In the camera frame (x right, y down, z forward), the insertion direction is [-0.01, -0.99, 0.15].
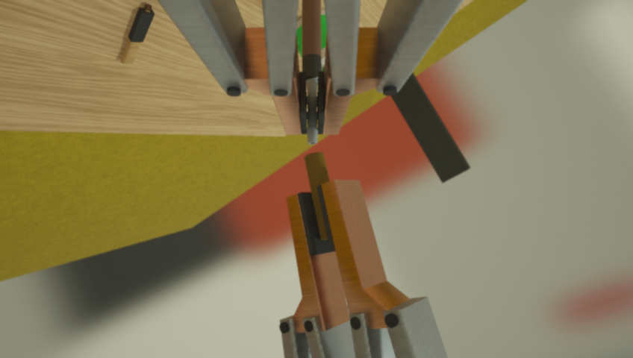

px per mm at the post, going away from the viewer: 0.6
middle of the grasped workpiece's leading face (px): (313, 155)
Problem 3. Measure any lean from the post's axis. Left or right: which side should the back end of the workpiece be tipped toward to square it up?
Left
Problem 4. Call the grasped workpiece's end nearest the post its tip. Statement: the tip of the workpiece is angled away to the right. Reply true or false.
false
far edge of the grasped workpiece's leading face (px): (313, 157)
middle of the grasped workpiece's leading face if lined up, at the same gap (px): (312, 155)
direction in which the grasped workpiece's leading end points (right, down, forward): [-0.20, -0.96, 0.21]
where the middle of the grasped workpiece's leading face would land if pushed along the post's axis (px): (313, 142)
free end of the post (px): (312, 143)
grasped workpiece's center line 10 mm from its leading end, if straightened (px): (314, 177)
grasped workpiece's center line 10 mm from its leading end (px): (318, 176)
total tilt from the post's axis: 12 deg
